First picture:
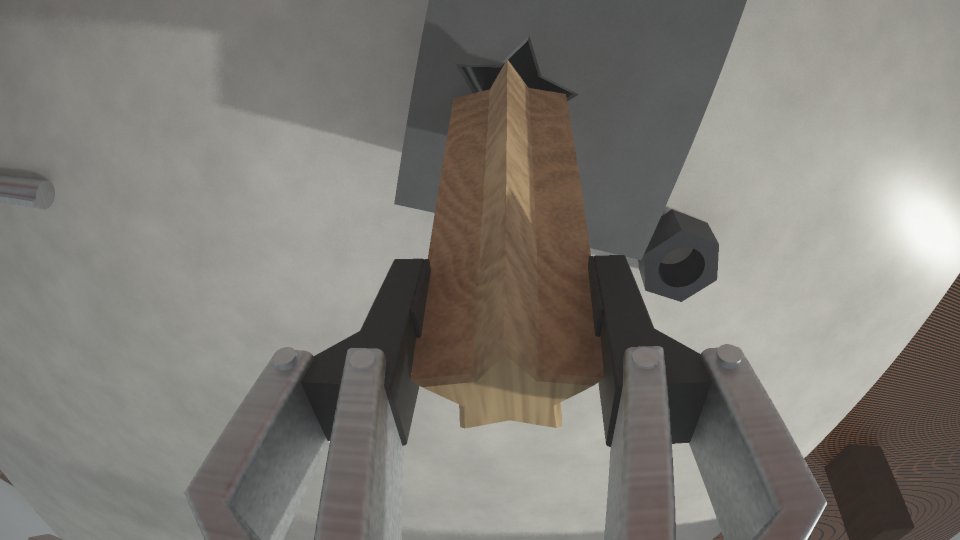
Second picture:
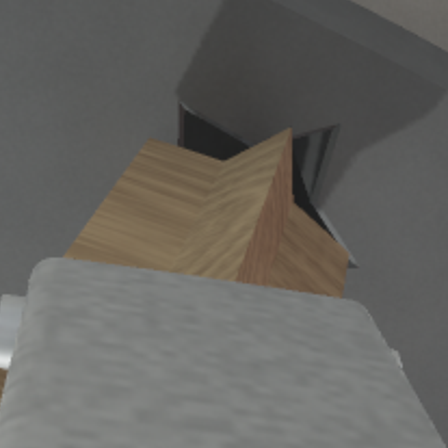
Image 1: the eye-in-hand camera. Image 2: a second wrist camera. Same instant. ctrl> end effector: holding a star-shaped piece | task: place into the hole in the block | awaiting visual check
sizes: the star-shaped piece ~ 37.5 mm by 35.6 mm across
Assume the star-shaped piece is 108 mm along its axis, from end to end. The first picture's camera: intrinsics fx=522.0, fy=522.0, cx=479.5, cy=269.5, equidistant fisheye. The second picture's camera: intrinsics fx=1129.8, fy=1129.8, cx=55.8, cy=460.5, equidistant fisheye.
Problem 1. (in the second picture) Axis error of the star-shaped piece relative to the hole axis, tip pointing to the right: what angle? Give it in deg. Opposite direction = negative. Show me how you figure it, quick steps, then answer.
Tip at (234, 221)
20 mm back along its center line: (213, 270)
If it were straight, that would be at (243, 274)
The difference has a component of 28.1 px to the left
At about 6.66 px/mm, that's 28.1 / 6.66 = 4.2 mm
Its tail end leans asin(4.2 / 20) = 12° that way, so its tip points to the right
Answer: +12
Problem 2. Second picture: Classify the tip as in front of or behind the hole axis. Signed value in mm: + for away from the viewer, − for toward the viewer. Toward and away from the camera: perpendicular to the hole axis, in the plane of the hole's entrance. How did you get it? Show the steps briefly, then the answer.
The second picture: tip at (234, 221), hole at (244, 214)
The first picture: tip at (510, 109), hole at (513, 97)
Let g be the gap along the axis, d the offset away from the second picture's camera, and s the offset to the right in the second picture
s ≈ -1.9 mm
In the second picture it looks 0.8 mm out along the axis: 0.4 g + 0.92 d + 0.01 s = 0.8
In the first picture it looks 4.0 mm out along the axis: 0.29 g - 0.41 d - 0.87 s = 4.0
Solving: g = 5.8 mm, d = -1.6 mm
Answer: -1.6
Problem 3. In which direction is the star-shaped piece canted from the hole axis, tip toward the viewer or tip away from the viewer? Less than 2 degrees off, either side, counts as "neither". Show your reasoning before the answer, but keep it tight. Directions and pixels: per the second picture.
Tip at (234, 221)
20 mm back along its center line: (213, 270)
If it were straight, that would be at (243, 274)
The difference has a component of 8.1 px toward the viewer
At about 5.97 px/mm, that's 8.1 / 5.97 = 1.4 mm
Its tail end leans asin(1.4 / 20) = 4° that way, so its tip points away from the viewer
Answer: away
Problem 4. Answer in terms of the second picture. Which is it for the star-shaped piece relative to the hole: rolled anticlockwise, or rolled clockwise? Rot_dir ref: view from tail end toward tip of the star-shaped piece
anticlockwise
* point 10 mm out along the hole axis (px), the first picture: (512, 106)
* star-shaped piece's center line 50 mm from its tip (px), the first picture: (510, 205)
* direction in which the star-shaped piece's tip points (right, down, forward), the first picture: [0.04, -0.75, 0.66]
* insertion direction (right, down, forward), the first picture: [0.07, -0.59, 0.81]
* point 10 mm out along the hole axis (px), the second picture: (248, 238)
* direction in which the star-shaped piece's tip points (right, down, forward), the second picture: [0.29, -0.55, 0.78]
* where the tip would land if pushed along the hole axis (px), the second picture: (231, 207)
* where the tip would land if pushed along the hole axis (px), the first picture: (510, 103)
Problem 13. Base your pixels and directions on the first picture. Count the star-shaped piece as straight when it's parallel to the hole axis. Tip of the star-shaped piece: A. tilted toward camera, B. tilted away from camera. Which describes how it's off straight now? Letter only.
A
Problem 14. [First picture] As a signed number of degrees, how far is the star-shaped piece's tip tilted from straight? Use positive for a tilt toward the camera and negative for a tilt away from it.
+13°
